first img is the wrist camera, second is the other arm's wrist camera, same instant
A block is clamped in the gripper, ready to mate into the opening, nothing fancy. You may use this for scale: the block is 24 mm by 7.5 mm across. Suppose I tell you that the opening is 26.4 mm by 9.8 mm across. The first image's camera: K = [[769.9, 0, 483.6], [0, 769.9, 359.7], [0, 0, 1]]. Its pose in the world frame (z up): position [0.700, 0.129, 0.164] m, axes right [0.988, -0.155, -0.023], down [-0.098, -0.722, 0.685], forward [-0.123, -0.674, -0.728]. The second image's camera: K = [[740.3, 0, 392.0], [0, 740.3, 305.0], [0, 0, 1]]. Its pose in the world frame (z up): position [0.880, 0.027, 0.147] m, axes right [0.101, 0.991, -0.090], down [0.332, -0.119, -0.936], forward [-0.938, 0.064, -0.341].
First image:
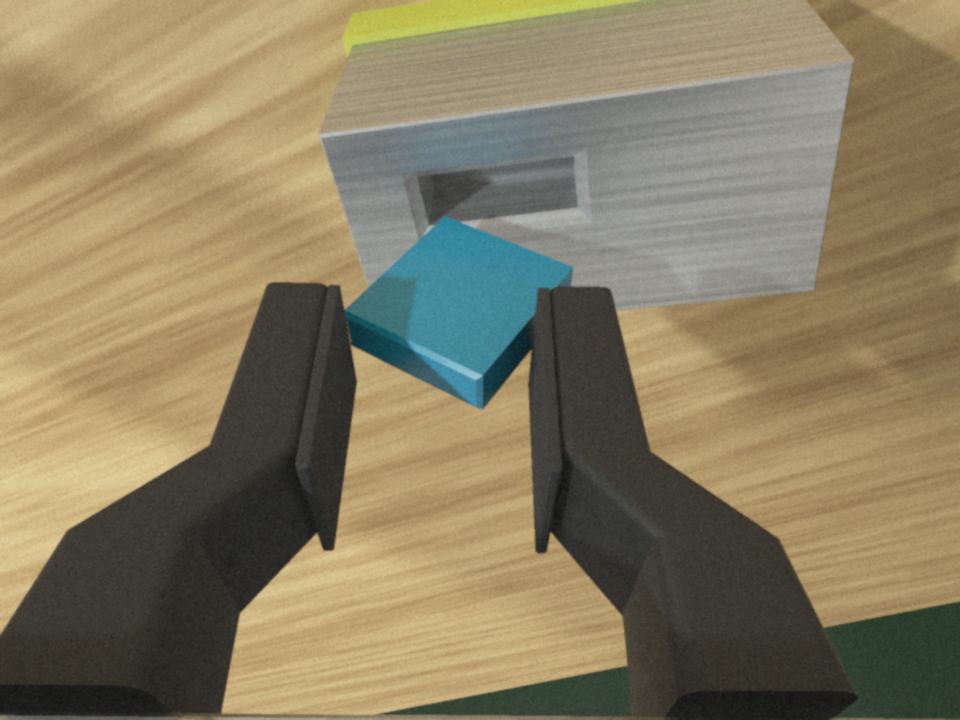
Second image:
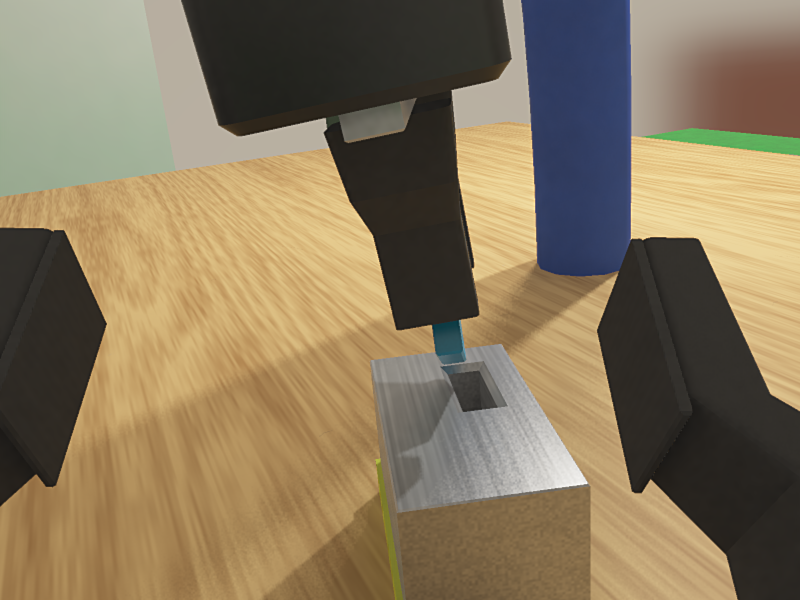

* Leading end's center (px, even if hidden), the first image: [508, 256]
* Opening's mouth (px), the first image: [498, 198]
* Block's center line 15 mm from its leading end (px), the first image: [457, 310]
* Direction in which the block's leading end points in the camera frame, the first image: [0.54, -0.63, 0.56]
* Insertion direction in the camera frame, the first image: [0.02, -0.68, 0.73]
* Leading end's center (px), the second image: [452, 359]
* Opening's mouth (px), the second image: [471, 385]
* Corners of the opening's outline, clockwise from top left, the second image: [447, 368], [478, 364], [499, 403], [463, 408]
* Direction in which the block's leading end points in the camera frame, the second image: [0.12, 0.97, -0.20]
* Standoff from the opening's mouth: 9.4 mm
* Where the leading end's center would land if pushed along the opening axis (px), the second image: [454, 389]
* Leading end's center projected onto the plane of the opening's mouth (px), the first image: [508, 224]
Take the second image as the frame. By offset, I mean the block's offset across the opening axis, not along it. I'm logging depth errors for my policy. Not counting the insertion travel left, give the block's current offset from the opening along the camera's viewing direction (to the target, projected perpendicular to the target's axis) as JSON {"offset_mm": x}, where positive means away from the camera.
{"offset_mm": -1.8}
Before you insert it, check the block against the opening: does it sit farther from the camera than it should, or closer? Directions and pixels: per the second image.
Closer
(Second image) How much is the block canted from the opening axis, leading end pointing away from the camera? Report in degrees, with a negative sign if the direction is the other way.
-31
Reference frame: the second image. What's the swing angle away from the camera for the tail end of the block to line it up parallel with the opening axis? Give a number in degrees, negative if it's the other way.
-31
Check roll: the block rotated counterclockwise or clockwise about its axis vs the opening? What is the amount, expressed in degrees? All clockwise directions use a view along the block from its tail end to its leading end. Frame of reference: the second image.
10° clockwise
